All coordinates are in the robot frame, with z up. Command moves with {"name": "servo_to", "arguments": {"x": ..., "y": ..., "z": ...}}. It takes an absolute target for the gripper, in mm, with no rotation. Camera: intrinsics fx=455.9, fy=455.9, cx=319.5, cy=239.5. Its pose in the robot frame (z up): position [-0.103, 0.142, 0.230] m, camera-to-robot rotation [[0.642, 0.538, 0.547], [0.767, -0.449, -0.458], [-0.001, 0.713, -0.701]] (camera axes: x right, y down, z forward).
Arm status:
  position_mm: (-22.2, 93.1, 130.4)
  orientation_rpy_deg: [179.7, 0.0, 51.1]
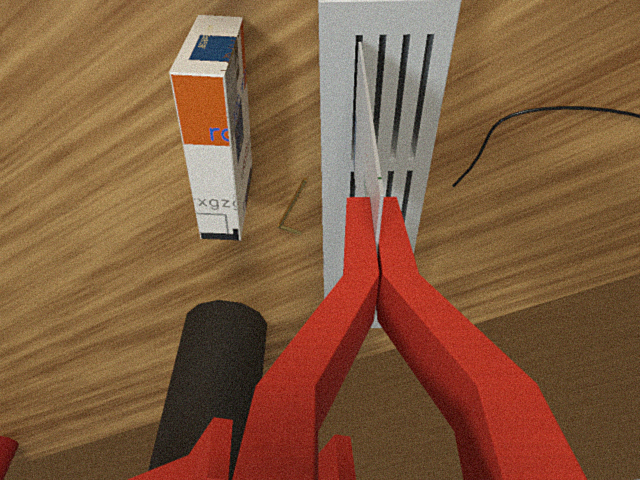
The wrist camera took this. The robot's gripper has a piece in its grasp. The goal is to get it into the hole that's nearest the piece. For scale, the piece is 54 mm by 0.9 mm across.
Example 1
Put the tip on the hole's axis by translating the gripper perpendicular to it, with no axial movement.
{"name": "servo_to", "arguments": {"x": -22.3, "y": 93.1, "z": 130.4}}
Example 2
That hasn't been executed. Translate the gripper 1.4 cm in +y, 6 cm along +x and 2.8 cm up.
{"name": "servo_to", "arguments": {"x": 37.8, "y": 107.1, "z": 158.4}}
